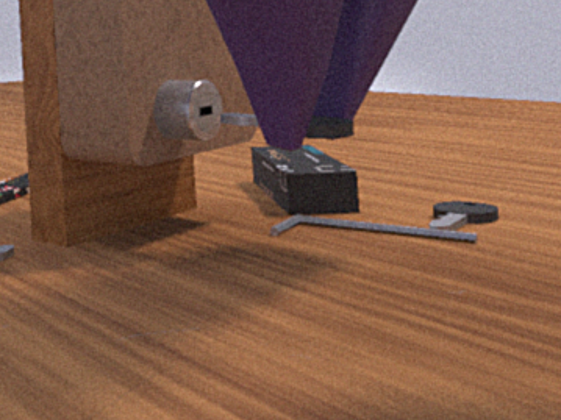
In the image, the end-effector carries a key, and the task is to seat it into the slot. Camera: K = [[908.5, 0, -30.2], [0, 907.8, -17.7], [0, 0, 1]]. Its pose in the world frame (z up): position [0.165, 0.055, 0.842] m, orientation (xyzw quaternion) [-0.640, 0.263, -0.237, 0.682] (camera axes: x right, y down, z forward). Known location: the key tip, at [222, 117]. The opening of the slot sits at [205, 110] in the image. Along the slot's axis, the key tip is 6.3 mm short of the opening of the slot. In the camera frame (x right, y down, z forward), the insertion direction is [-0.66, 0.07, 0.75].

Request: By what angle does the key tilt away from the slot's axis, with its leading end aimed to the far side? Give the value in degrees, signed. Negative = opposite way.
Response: 0.2

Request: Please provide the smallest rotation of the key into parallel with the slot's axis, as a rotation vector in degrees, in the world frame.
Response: [-2, 0, 1]

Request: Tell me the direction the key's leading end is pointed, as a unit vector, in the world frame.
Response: [0.01, 1.00, 0.04]

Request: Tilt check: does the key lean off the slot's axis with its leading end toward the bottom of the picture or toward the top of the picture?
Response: up

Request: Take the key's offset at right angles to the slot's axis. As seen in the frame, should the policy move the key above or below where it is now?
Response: Above

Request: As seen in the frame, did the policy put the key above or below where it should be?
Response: Below

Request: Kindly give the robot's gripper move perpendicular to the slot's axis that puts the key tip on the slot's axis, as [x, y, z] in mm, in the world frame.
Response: [0.9, 0.0, 1.8]

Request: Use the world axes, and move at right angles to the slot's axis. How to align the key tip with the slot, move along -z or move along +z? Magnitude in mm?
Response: +z, 1.8 mm

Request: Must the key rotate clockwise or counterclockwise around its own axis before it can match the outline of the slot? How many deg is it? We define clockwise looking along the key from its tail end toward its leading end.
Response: Unclear from this view: probably between 5.0 deg clockwise and 24.0 deg counterclockwise. A closer look or another angle would help.

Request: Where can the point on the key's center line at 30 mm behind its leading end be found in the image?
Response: [317, 127]

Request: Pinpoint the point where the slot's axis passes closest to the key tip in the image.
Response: [223, 111]

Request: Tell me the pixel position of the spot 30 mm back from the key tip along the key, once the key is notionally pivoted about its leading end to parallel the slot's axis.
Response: [317, 122]
